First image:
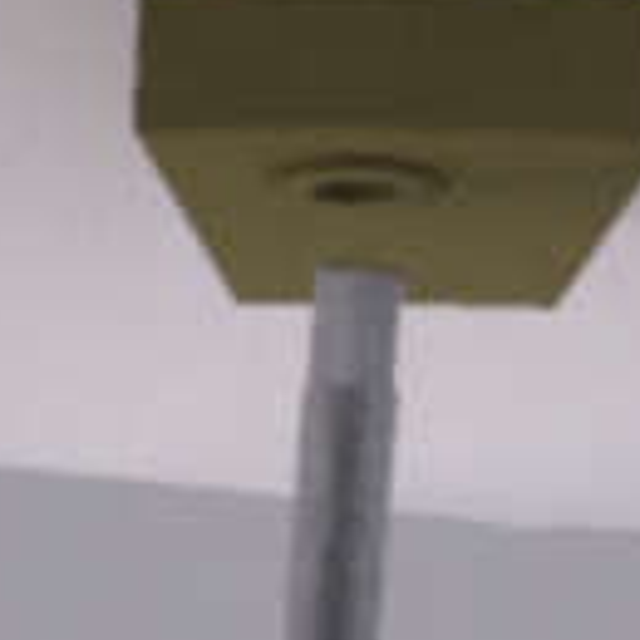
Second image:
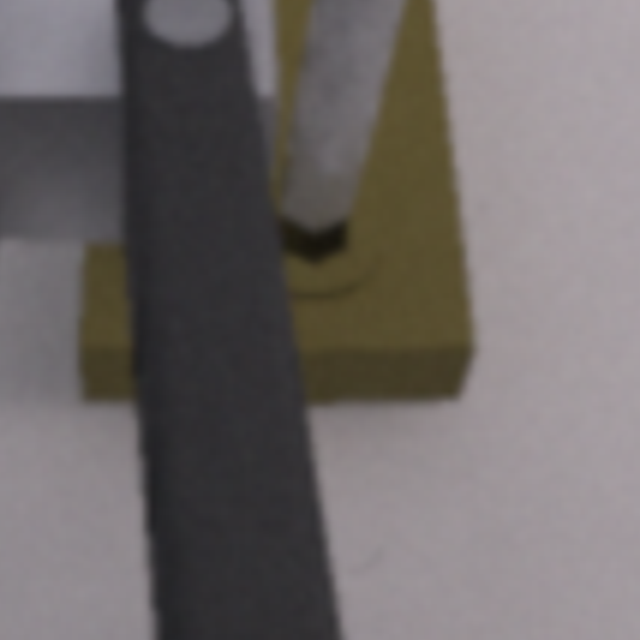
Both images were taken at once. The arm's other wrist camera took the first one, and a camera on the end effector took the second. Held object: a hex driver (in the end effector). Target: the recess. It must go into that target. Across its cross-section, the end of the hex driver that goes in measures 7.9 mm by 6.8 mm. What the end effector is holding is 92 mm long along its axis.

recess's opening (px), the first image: (354, 194)
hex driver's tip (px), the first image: (359, 270)
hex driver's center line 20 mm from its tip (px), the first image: (341, 509)
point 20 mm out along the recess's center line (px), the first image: (351, 429)
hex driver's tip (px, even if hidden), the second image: (313, 202)
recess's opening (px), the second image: (313, 232)
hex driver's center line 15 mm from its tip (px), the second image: (334, 109)
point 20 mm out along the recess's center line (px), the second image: (328, 121)
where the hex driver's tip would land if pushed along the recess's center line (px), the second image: (308, 237)
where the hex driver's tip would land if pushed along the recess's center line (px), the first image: (360, 192)
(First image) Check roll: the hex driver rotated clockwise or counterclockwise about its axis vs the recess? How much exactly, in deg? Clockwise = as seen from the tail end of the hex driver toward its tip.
counterclockwise, 1°
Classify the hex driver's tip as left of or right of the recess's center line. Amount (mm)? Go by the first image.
right, 0.5 mm
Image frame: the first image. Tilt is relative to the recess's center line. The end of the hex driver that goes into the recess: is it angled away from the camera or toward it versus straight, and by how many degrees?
Toward the camera, 4°
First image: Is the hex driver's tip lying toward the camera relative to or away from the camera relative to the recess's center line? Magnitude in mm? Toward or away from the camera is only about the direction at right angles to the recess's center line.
toward, 0.7 mm
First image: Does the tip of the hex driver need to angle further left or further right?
Further left
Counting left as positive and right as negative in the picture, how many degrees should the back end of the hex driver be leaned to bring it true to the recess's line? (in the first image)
-4°
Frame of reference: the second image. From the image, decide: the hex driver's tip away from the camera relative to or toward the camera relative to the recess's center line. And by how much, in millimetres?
toward, 0.7 mm
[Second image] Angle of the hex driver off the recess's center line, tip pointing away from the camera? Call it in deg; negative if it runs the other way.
-4
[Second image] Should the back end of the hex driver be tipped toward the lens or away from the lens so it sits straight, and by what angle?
Toward the lens, 4°
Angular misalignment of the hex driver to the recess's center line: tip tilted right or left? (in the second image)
left
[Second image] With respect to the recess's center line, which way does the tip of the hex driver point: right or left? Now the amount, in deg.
left, 3°
